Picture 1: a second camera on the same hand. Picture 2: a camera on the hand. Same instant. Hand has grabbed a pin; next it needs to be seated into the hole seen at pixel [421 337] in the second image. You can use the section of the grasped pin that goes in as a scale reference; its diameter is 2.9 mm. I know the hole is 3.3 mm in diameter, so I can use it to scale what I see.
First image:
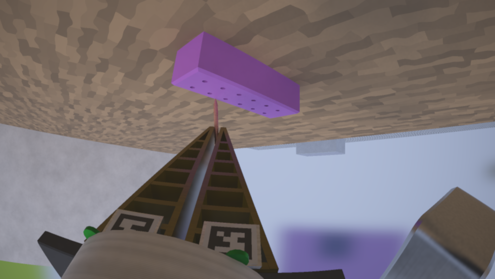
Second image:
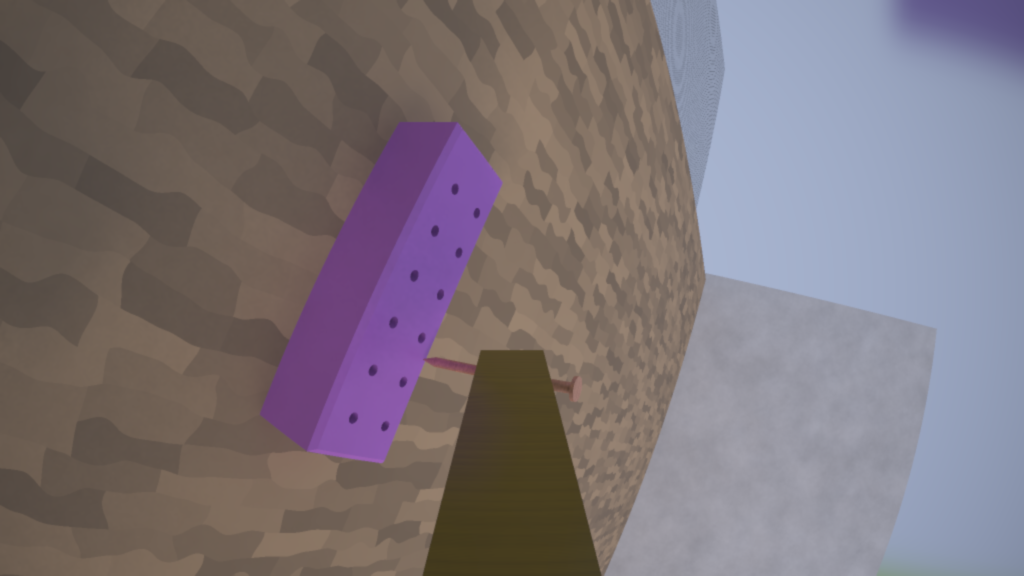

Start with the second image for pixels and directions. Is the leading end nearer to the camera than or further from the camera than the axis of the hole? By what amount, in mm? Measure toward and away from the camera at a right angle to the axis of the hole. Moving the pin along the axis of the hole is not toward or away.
Further, 4.2 mm

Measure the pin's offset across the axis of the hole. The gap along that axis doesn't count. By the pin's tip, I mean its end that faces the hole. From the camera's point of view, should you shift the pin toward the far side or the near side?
The near side

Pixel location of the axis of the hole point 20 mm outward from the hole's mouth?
(478, 358)

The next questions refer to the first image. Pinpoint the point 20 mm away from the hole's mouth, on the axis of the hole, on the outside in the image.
(223, 127)

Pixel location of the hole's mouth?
(225, 99)

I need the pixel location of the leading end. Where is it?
(215, 98)

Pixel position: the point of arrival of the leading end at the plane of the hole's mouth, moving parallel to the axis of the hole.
(215, 98)

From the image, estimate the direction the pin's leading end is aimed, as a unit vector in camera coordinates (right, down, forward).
[-0.05, -1.00, 0.08]

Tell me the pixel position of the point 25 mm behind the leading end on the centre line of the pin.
(216, 134)

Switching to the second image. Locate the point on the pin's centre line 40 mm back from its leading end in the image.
(550, 384)

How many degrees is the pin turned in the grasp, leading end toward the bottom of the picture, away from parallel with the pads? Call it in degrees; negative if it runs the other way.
6

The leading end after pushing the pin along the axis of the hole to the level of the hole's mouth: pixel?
(423, 359)

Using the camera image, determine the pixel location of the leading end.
(423, 359)

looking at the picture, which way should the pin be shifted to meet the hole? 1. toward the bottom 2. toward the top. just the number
2

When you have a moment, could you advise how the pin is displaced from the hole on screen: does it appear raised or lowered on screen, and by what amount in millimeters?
Lowered, 5.6 mm

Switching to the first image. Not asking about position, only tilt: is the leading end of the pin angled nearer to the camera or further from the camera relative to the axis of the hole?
Nearer

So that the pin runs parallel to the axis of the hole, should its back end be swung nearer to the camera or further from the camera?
Nearer
